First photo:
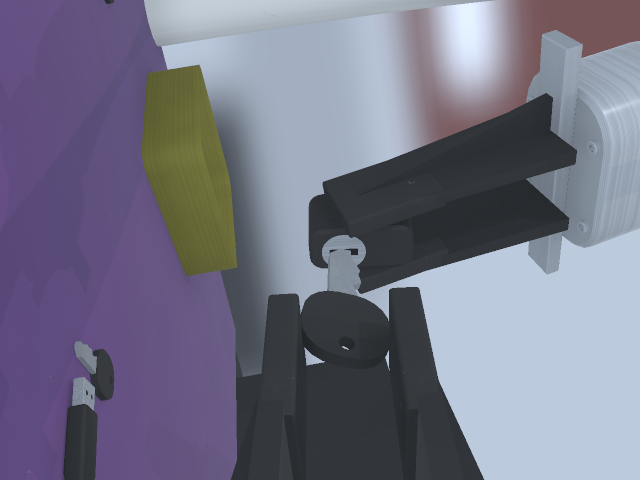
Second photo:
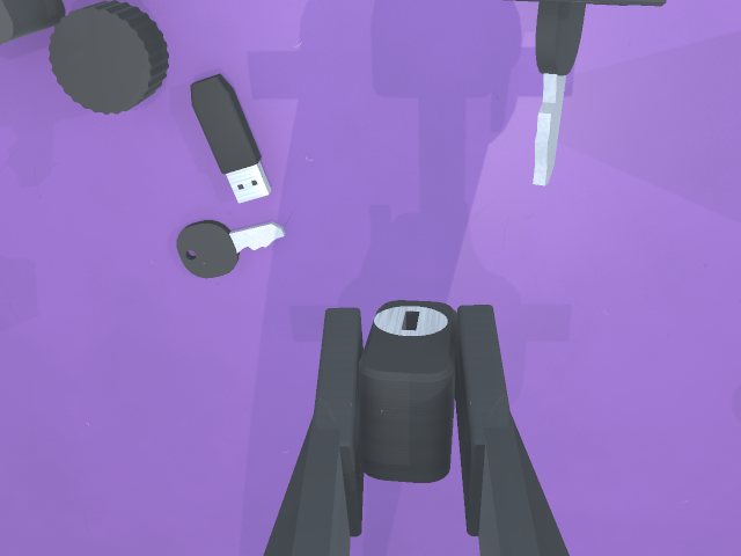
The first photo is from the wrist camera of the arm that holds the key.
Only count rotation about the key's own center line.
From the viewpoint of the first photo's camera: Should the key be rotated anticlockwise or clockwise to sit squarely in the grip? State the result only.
Anticlockwise
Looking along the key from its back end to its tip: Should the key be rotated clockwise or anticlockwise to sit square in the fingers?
Anticlockwise
